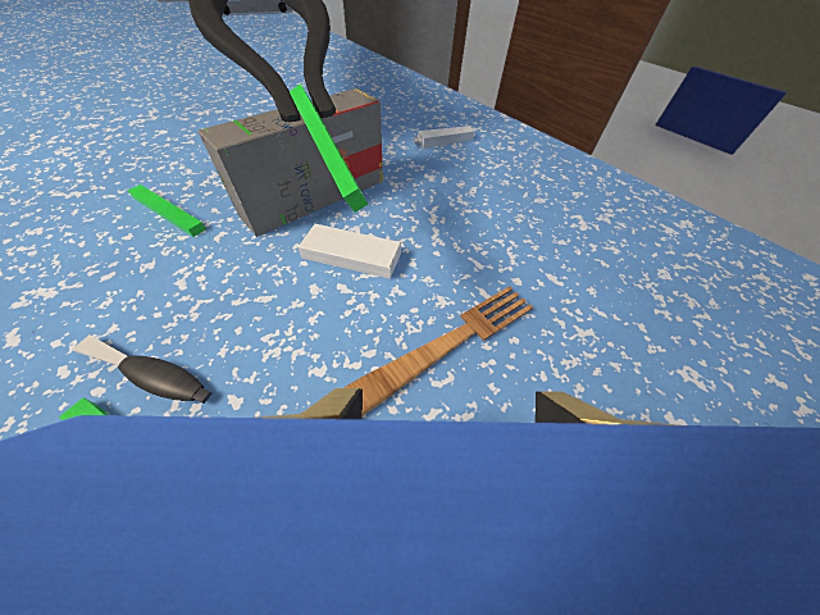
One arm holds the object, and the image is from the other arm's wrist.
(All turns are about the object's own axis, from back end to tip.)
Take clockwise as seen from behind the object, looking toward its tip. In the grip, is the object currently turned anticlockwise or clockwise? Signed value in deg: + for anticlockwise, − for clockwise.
-25

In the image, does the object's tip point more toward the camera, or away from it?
toward

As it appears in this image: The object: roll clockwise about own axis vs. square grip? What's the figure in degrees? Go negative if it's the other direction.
-25

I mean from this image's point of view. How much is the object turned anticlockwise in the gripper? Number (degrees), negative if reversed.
25

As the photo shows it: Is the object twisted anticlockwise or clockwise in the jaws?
anticlockwise
